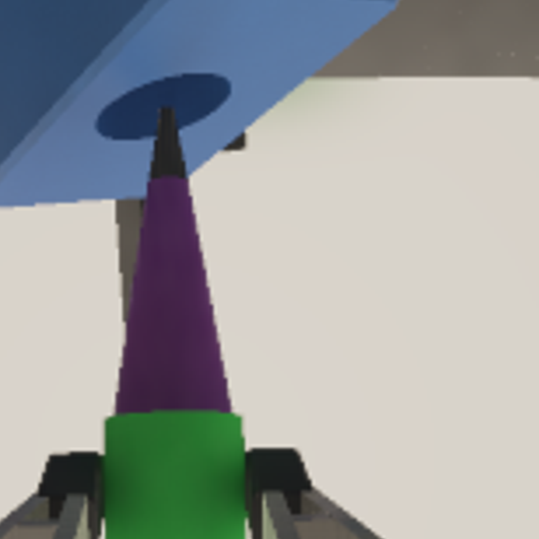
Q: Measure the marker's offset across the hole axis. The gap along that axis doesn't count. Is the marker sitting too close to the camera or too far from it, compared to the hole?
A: Too close

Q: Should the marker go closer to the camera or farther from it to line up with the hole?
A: Farther

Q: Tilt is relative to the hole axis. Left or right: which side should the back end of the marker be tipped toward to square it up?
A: Right

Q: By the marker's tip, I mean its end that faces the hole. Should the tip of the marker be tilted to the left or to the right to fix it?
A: The tip should be tilted to the left.

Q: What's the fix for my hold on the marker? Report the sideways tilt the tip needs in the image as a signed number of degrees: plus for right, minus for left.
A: -16°

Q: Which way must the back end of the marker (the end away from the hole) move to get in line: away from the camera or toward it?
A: Toward it

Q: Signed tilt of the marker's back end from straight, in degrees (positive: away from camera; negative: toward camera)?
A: +2°

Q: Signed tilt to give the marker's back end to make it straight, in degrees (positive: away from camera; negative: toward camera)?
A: -2°
